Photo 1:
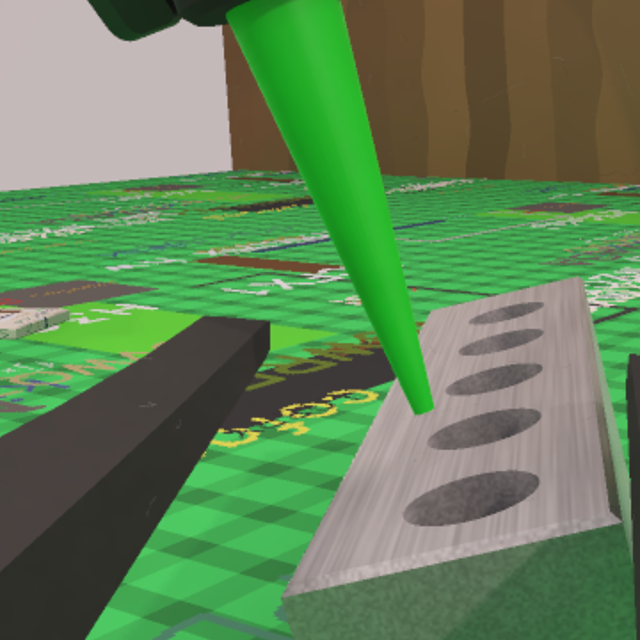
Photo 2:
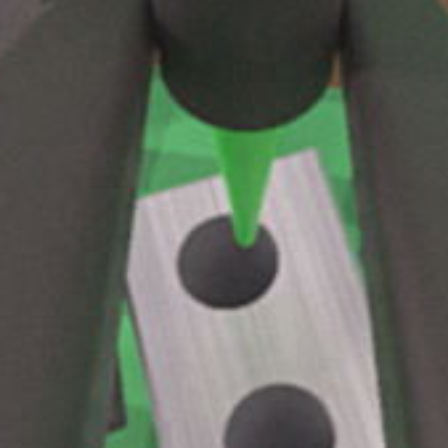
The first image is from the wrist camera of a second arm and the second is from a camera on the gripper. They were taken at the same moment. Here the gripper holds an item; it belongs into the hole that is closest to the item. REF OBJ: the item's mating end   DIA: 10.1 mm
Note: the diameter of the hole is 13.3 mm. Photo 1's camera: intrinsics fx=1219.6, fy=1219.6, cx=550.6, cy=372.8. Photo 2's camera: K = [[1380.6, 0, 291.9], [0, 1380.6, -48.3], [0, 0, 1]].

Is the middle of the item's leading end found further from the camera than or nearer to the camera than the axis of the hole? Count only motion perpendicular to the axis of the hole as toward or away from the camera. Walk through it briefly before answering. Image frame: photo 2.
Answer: Photo 2: leading end at (246, 238), hole at (228, 261)
Photo 1: leading end at (424, 411), hole at (471, 497)
Let g be the gap along the axis, d the offset away from photo 2's camera, and s the offset to the right in photo 2
s ≈ 2.7 mm
In photo 2 it looks 2.2 mm out along the axis: 0.43 g + 0.9 d - 0.02 s = 2.2
In photo 1 it looks 9.0 mm out along the axis: 0.95 g - 0.3 d + 0.07 s = 9.0
Solving: g = 8.7 mm, d = -1.7 mm
Answer: Nearer
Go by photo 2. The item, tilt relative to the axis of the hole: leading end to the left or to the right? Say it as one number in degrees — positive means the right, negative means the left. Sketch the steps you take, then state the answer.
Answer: Leading end at (246, 238)
30 mm back along its center line: (246, 109)
If it were straight, that would be at (225, 111)
The difference has a component of 21.3 px to the right
At about 9.56 px/mm, that's 21.3 / 9.56 = 2.2 mm
Its rear end leans asin(2.2 / 30) = 4° that way, so its leading end points to the left
Answer: -4
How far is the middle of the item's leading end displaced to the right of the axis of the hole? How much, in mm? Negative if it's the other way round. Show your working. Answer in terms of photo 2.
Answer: Leading end at (246, 238), hole at (228, 261)
Gap along the axis ≈ 8.7 mm
Pushed straight in, it lands at (251, 268)
Its miss has a component of 21.0 px to the right
Scale that way ≈ 7.88 px/mm
Offset = 21.0 / 7.88 = 2.7 mm
Answer: 2.7
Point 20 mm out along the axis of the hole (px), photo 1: (417, 293)
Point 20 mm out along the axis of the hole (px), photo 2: (214, 187)
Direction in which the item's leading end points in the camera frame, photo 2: [-0.03, 0.61, 0.79]
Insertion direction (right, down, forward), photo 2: [0.05, 0.61, 0.79]
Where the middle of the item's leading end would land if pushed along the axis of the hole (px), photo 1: (447, 496)
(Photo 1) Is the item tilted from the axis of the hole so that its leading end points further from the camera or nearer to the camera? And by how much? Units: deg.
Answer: Nearer, 1 deg
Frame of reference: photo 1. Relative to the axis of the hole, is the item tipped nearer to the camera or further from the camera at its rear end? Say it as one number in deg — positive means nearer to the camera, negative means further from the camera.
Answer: -1
